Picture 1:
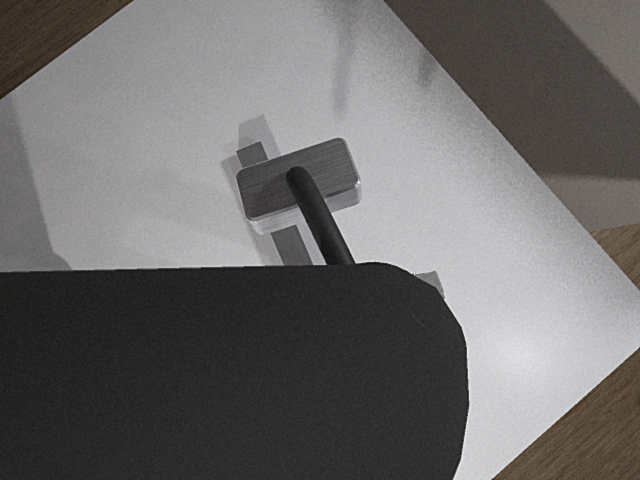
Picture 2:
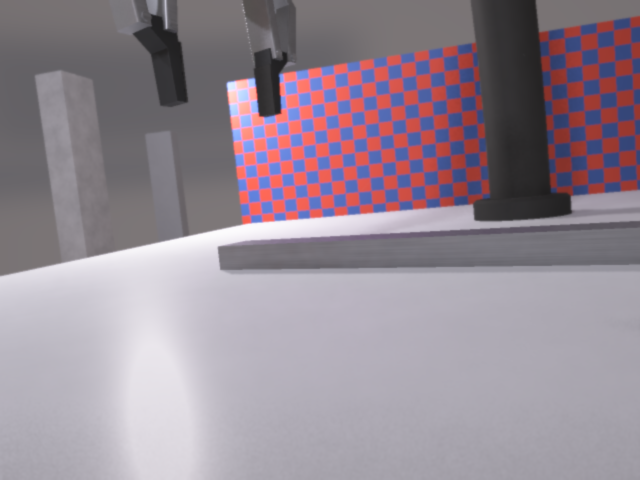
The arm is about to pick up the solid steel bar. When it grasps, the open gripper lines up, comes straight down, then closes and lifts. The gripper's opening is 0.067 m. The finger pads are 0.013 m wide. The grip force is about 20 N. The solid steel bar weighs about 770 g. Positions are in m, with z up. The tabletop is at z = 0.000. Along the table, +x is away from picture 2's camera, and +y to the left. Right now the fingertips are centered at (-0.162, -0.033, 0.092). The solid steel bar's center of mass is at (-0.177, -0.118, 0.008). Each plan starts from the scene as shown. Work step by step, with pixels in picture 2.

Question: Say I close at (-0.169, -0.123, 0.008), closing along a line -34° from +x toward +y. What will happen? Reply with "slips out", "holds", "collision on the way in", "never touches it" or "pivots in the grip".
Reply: Open fingertips: (376, 255) and (426, 238)
Their height above the table: 0.008 m
Way in: clear.
The fingers overlap it by 0.007 m from their tips.
Width at the pads: 0.029 m
Once gripped, the pads press on it head-on.
Weight: about 770 g
Center of mass: (396, 249), 0.001 m horizontally from the middle of where it's gripped
The pads can hold that.
Answer: holds

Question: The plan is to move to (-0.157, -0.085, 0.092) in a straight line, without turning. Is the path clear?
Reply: Path of the gripper's tip: (227, 110) to (320, 102)
Height above the table: 0.092 m to 0.092 m
Nothing is in the way.
Answer: Yes

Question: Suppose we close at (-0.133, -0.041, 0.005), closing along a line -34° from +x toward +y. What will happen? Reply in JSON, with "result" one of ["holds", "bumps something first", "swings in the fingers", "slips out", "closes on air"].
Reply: Open fingertips: (225, 266) and (295, 249)
Their height above the table: 0.005 m
Way in: clear.
The fingers overlap it by 0.010 m from their tips.
Width at the pads: 0.029 m
Once gripped, the pads press on it about 5° from head-on.
Weight: about 770 g
Center of mass: (396, 249), 0.089 m horizontally from the middle of where it's gripped
That's more twist than the pads can resist.
Answer: {"result": "swings in the fingers"}

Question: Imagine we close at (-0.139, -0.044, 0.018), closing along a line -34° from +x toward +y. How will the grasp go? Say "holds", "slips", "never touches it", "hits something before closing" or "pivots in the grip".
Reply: Open fingertips: (227, 244) and (298, 231)
Their height above the table: 0.018 m
Way in: clear.
Between the pads: nothing. They close 0.003 m short of it.
Answer: never touches it

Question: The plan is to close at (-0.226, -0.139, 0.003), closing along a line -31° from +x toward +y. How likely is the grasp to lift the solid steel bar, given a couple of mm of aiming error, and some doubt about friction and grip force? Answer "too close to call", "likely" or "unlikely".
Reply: Open fingertips: (438, 281) and (479, 255)
Their height above the table: 0.003 m
Way in: a finger hits the solid steel bar at (465, 231).
Answer: unlikely
